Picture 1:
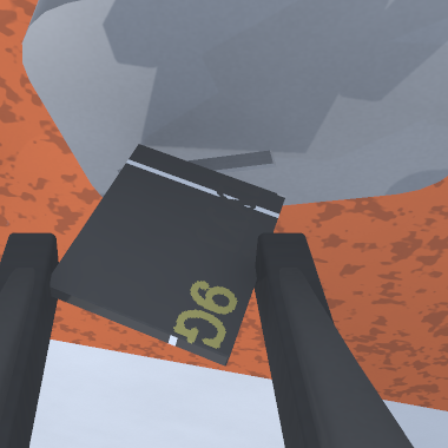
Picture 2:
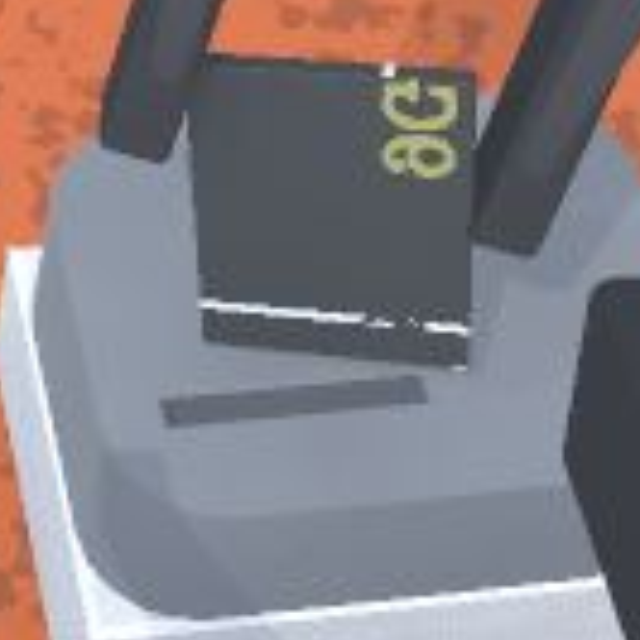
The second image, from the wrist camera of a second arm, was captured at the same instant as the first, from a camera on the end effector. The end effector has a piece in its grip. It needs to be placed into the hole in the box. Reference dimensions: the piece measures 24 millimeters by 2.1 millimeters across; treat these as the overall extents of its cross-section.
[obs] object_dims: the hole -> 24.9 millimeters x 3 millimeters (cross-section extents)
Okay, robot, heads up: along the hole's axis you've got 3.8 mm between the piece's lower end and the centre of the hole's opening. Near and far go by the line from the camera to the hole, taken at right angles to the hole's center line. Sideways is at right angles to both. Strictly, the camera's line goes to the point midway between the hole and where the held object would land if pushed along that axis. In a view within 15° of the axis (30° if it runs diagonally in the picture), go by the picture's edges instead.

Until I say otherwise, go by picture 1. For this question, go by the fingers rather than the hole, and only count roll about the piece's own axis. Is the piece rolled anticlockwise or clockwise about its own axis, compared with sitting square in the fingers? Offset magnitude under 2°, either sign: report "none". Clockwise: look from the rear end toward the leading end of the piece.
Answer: clockwise

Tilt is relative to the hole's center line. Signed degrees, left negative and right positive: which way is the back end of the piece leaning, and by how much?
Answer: -13°

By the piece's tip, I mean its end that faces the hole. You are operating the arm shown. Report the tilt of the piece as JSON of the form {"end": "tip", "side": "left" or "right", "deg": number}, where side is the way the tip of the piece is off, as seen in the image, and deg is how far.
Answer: {"end": "tip", "side": "right", "deg": 13}

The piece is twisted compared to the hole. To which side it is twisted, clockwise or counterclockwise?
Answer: Clockwise

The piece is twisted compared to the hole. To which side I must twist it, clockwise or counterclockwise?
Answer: Counterclockwise

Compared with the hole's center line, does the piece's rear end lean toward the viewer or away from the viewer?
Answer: toward

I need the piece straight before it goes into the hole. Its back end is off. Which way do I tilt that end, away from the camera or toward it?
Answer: Away from the camera.

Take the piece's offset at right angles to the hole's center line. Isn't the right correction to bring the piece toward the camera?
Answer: No

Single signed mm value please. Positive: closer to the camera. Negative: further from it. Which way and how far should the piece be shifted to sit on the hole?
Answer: -3.4
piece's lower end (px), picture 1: (210, 174)
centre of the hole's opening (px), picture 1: (194, 168)
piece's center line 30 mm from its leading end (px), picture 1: (140, 313)
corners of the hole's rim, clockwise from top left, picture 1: (120, 171), (269, 152), (273, 165), (126, 182)
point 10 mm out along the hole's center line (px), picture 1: (188, 217)
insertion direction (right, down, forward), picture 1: [0.12, -0.79, 0.60]
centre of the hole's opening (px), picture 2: (296, 397)
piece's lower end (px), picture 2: (335, 350)
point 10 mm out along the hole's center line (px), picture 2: (318, 336)
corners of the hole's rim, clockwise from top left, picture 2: (161, 396), (421, 372), (430, 399), (168, 424)
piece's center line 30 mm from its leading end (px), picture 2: (328, 86)
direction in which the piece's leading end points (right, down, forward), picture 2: [0.12, 0.77, 0.63]
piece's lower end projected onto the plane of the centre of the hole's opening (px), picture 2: (326, 373)
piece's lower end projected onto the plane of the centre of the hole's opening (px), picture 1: (211, 155)

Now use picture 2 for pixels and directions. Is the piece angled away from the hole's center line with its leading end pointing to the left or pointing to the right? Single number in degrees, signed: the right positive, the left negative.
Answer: 15

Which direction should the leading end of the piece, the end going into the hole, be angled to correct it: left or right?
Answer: left

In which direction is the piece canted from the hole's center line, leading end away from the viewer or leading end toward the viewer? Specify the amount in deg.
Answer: toward, 9°
